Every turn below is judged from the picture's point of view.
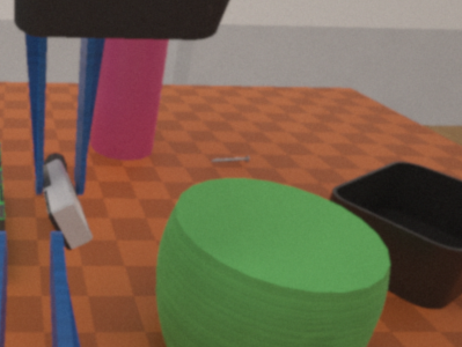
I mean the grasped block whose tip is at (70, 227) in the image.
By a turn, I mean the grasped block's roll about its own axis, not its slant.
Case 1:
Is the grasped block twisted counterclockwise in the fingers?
Yes
